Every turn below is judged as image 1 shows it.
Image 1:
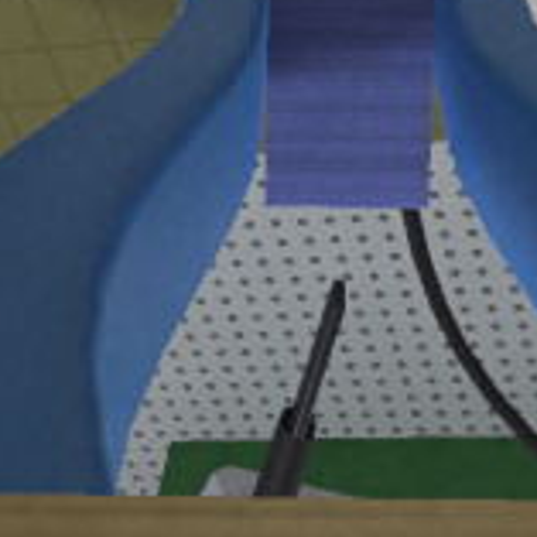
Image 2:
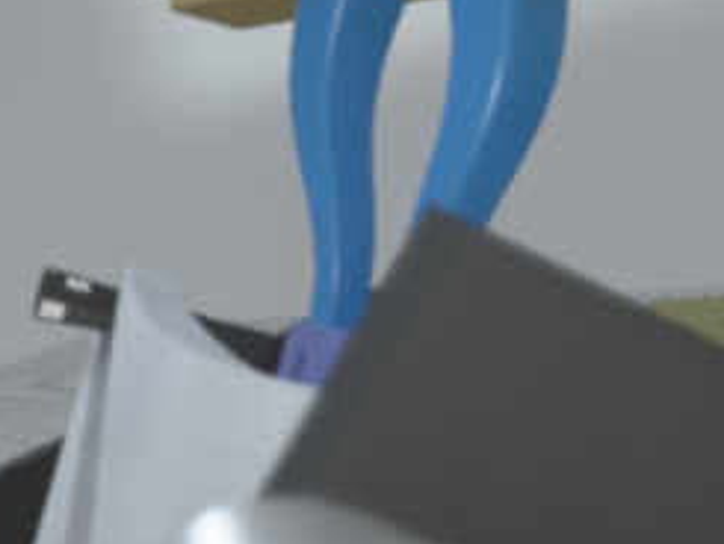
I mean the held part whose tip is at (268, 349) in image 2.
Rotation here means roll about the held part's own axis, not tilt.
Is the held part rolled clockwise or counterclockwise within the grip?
Clockwise

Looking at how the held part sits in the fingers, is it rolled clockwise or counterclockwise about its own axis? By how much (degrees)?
Clockwise, 21.3°
